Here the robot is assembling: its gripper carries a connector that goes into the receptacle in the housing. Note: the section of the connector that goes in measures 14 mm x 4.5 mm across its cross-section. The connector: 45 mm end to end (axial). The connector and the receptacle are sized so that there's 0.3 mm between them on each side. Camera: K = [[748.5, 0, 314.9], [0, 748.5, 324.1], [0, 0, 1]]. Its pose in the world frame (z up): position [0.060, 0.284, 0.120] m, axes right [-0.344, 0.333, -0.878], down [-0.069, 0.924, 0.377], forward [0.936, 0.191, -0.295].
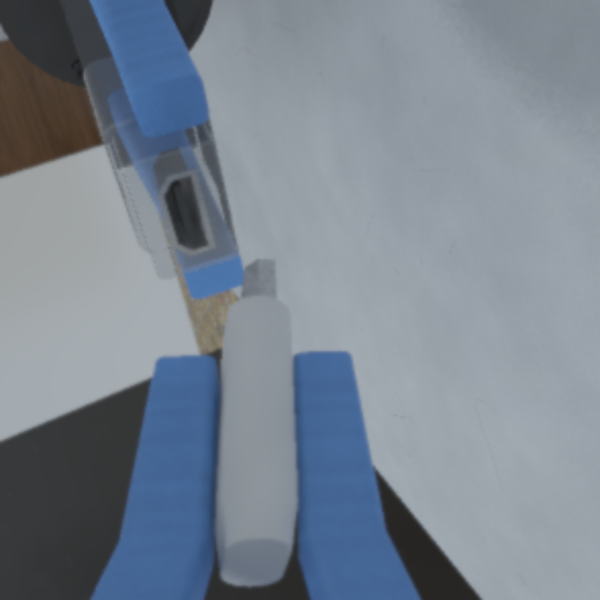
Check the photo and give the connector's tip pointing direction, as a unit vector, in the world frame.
[0.67, -0.60, -0.43]
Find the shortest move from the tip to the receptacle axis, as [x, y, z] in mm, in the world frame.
[-3.3, -6.0, 6.9]
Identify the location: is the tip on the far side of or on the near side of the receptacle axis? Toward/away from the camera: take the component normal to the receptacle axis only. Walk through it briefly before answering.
Tip at (255, 288), receptacle at (185, 216)
Gap along the axis ≈ 14.1 mm
Pushed straight in, it lands at (232, 237)
Its miss has a component of 37.3 px to the far side
Scale that way ≈ 4.75 px/mm
Offset = 37.3 / 4.75 = 7.9 mm
So: Far side
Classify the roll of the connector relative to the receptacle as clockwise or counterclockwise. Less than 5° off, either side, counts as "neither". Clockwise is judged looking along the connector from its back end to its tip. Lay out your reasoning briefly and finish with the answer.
Across its tip, its midline runs from (241, 287) to (269, 289)
Matched to the receptacle, that would run from (241, 289) to (269, 287)
So it's rolled about 15° clockwise
So: Clockwise
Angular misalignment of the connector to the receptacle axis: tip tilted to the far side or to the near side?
Near side
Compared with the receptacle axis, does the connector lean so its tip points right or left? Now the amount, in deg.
Right, 18°
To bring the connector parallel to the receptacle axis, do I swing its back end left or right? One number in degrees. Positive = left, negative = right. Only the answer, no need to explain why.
-18
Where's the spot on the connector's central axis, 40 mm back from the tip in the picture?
(255, 522)
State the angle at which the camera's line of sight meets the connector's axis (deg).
47°
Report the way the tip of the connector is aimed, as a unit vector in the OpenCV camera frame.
[-0.05, -0.77, 0.64]
